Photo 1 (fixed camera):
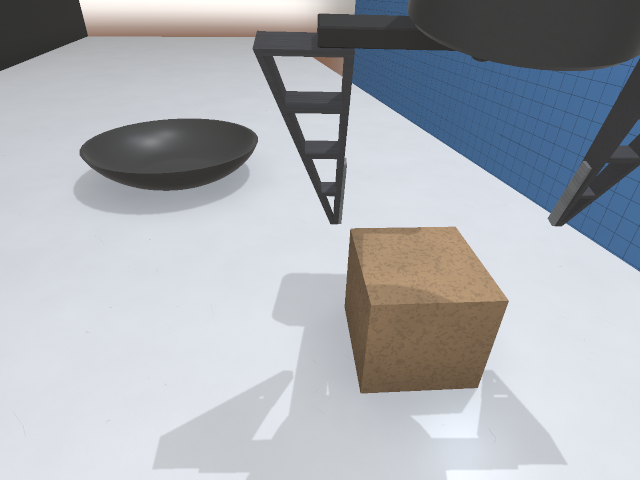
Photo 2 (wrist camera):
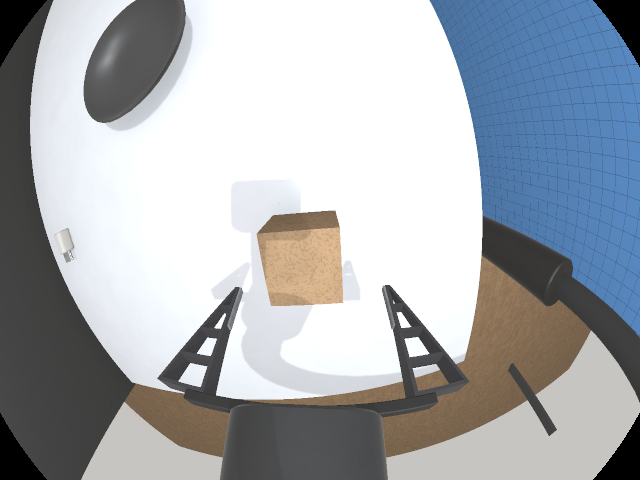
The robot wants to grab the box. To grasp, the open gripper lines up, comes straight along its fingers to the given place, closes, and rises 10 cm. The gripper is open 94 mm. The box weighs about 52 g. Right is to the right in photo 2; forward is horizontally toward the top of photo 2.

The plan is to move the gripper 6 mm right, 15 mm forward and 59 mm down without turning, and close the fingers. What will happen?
It's held firmly, and lifts cleanly.
